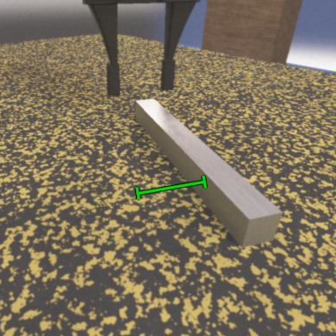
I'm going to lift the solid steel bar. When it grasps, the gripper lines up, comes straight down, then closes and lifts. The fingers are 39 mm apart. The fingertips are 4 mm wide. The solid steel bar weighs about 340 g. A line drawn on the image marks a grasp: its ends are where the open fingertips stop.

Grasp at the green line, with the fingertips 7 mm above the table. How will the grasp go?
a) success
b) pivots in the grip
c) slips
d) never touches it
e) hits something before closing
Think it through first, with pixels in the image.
Open fingertips: (137, 193) and (204, 181)
Way in: a finger hits the solid steel bar at (225, 167).
Answer: e
